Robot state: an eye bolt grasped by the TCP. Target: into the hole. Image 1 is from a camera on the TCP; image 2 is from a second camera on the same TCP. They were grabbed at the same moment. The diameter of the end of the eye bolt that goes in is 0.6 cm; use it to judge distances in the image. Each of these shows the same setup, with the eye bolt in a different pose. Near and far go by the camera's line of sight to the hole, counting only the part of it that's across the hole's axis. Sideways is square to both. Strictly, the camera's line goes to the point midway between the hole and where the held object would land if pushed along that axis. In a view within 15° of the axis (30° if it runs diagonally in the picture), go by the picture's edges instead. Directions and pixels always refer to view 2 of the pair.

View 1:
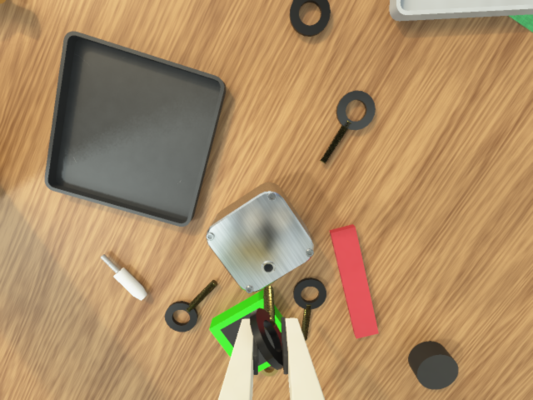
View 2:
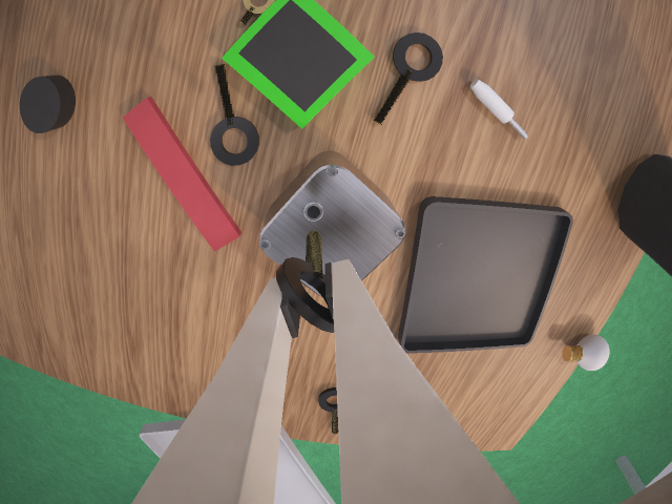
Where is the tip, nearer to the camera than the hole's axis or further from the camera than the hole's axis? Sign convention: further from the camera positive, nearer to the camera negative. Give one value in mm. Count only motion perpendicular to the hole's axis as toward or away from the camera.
0.0
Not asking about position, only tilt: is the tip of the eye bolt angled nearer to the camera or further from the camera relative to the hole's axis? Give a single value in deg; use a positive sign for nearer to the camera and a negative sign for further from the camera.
0
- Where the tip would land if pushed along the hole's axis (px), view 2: [313, 212]
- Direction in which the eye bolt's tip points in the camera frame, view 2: [-0.06, -0.44, 0.90]
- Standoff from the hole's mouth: 28.9 mm

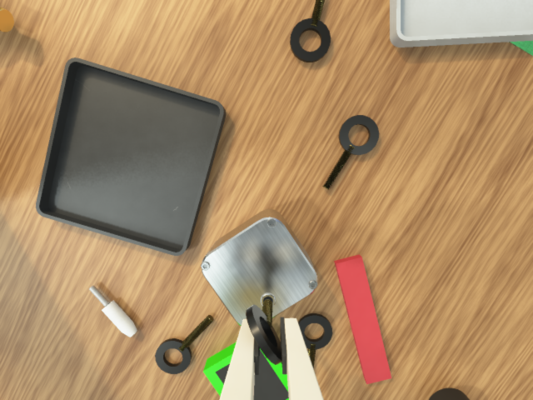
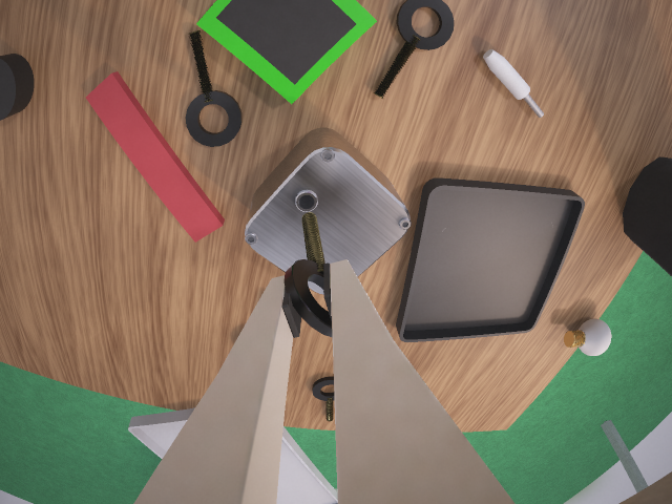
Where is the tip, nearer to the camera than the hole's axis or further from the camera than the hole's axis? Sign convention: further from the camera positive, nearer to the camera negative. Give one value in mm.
2.6
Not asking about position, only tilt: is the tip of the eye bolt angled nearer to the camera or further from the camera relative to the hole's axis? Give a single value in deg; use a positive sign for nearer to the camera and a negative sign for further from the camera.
8
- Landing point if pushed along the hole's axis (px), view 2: [308, 207]
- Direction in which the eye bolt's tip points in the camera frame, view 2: [-0.15, -0.63, 0.76]
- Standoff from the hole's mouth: 9.5 mm

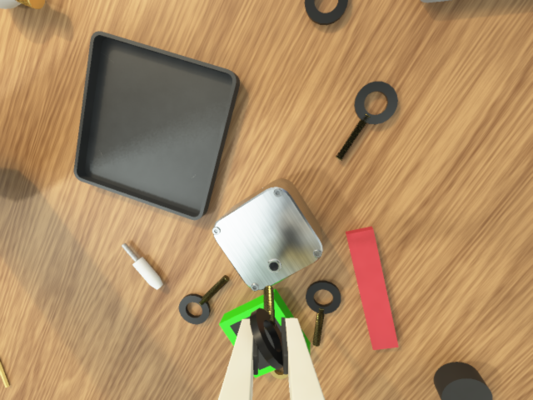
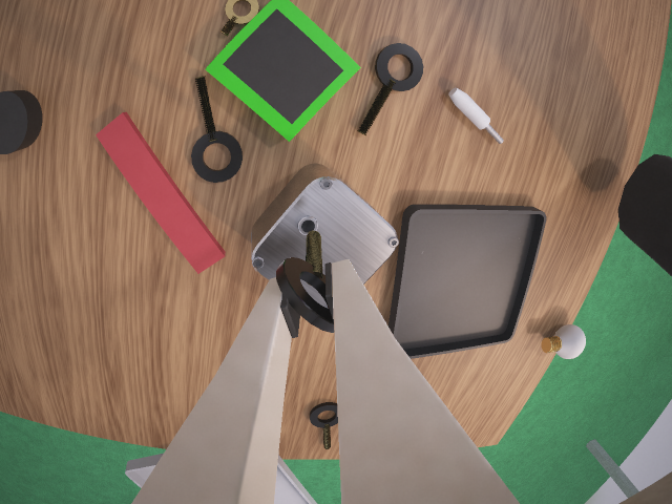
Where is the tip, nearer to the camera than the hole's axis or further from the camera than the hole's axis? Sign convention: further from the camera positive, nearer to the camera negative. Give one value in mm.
-4.0
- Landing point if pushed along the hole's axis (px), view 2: [305, 218]
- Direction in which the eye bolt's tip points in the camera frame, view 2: [-0.06, -0.44, 0.90]
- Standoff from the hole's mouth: 23.1 mm

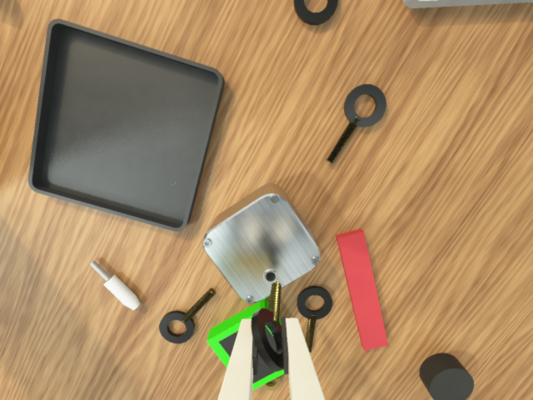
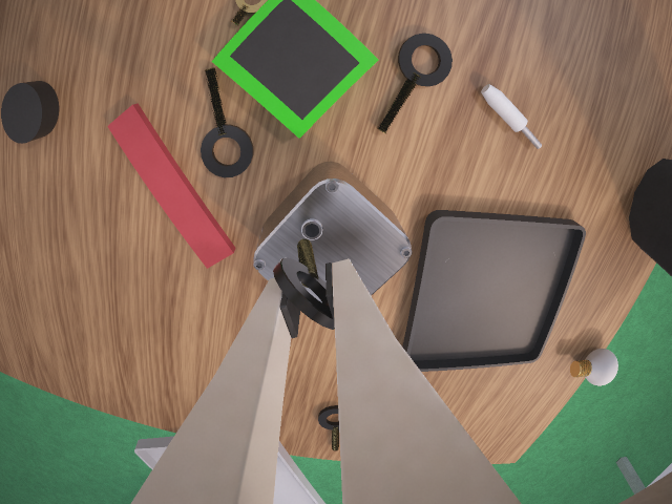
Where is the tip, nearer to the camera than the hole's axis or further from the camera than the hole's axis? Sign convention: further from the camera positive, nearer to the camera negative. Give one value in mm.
1.4
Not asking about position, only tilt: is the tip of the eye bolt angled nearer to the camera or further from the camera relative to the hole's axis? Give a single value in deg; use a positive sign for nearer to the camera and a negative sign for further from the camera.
-5
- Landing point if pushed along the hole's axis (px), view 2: [305, 233]
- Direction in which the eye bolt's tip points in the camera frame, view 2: [-0.13, -0.35, 0.93]
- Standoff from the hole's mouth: 12.2 mm

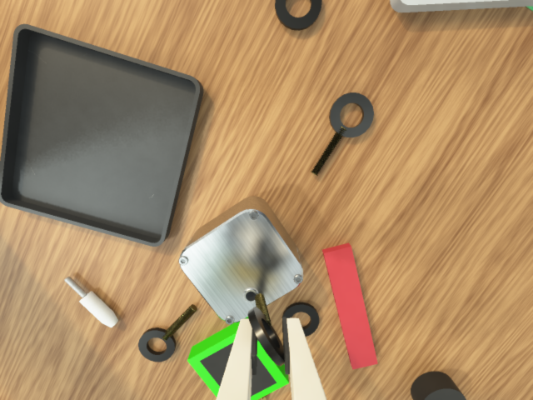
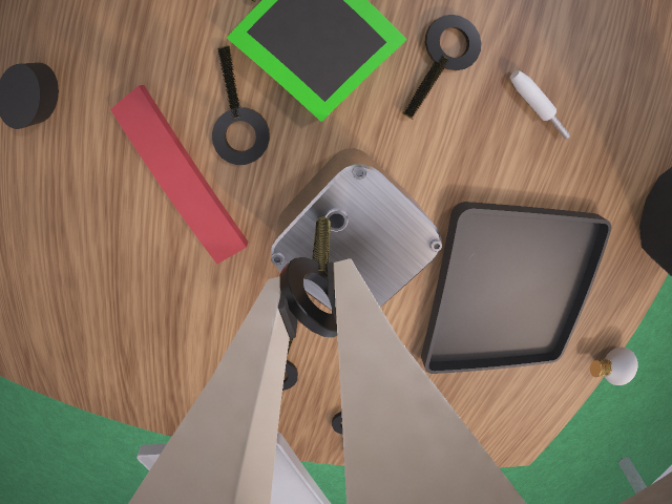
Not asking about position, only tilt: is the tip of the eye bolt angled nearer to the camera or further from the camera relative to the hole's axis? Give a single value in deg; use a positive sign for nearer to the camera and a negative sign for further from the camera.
9
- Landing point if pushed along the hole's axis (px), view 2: [323, 222]
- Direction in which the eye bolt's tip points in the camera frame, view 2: [0.01, -0.58, 0.81]
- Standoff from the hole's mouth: 0.6 mm
